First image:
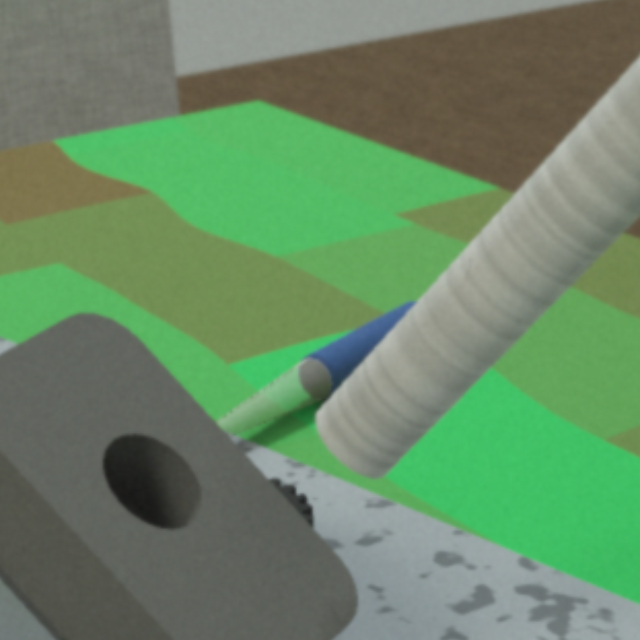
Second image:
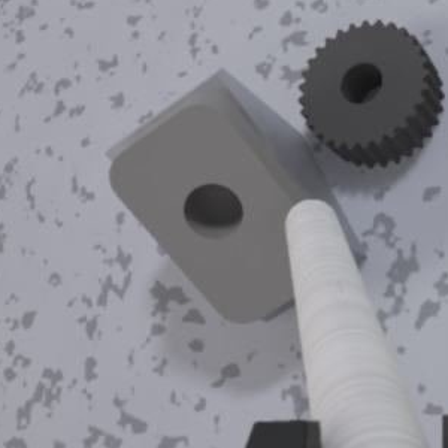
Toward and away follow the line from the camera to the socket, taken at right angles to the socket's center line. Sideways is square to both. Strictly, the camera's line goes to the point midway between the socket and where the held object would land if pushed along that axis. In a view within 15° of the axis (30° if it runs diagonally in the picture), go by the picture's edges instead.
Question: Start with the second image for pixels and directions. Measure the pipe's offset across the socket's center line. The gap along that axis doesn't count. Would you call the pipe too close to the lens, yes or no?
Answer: Yes

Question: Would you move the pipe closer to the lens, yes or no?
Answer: No

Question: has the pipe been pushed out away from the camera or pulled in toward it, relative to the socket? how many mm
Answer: pulled in toward the camera, 7.5 mm

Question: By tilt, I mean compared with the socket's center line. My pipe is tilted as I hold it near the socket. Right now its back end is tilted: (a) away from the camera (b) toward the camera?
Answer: b

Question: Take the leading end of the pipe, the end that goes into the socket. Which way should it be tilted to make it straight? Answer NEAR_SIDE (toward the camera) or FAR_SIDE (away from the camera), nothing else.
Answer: NEAR_SIDE

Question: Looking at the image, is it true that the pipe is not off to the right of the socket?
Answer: No

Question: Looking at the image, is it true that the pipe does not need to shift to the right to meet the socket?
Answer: Yes

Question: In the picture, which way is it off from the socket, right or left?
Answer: right

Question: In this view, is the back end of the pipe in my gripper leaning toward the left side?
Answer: No

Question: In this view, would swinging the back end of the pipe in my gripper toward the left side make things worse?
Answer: No
